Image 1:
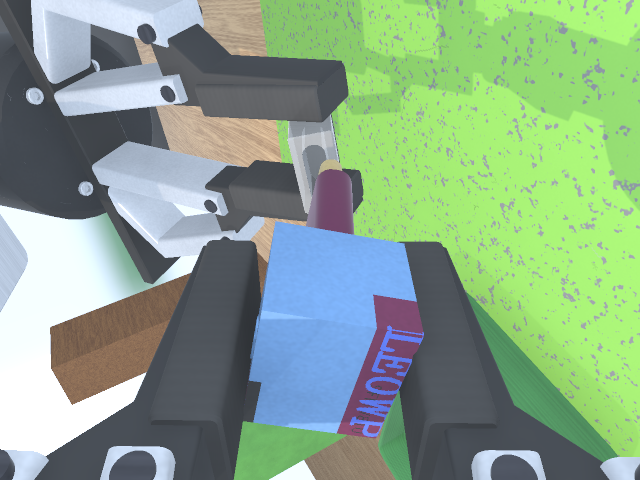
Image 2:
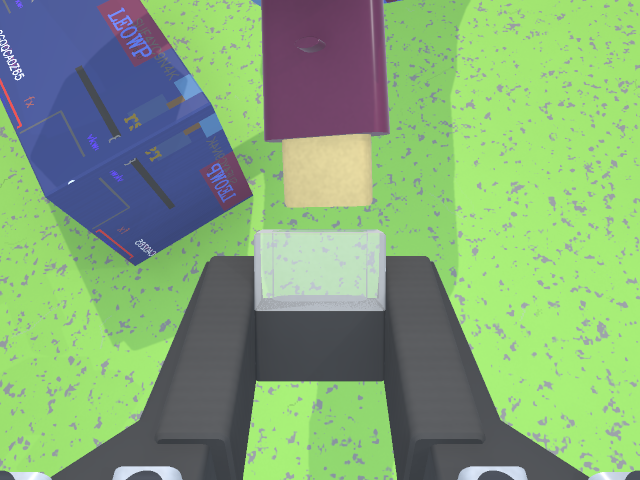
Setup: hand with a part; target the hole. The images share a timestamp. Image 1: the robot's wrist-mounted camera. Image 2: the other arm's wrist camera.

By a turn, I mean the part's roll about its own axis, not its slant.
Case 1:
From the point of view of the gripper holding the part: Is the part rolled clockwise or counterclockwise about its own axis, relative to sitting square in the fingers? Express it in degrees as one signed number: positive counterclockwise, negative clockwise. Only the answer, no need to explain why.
-11
